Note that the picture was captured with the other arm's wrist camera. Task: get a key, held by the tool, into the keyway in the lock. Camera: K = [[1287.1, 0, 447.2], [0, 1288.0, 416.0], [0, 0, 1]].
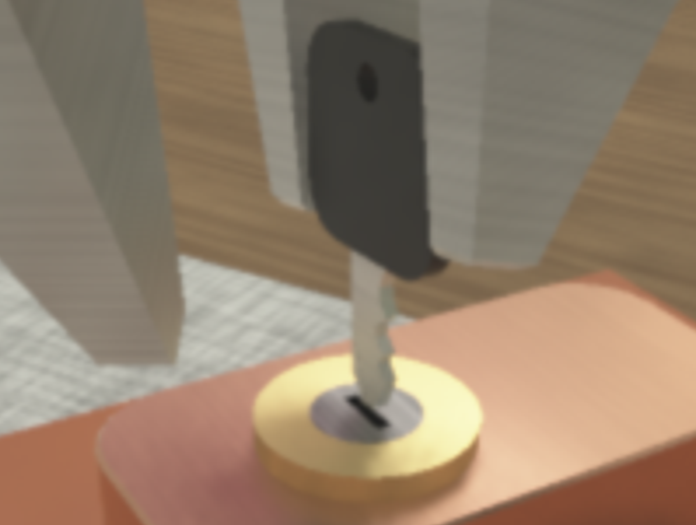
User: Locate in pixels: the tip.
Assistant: [375, 403]

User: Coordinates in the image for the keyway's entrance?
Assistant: [367, 411]

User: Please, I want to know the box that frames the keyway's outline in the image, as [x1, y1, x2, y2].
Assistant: [342, 393, 392, 430]

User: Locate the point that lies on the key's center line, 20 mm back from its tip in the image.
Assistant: [377, 247]

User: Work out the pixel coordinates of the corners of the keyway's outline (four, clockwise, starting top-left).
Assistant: [342, 398], [357, 393], [392, 425], [377, 430]

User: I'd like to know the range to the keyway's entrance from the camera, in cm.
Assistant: 15.5 cm

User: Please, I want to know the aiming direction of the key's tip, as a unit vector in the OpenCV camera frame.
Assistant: [-0.04, 0.87, 0.50]

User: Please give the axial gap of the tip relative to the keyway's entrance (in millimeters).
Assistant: 1.1

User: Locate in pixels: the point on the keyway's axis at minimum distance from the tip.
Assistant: [367, 404]

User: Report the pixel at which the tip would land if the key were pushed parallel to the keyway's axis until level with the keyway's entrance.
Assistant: [374, 410]

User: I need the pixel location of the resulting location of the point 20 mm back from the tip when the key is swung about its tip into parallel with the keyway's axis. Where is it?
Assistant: [378, 251]

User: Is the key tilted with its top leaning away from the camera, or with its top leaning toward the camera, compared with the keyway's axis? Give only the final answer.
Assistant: away

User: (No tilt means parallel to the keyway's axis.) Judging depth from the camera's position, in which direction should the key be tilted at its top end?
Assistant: Toward the camera's position
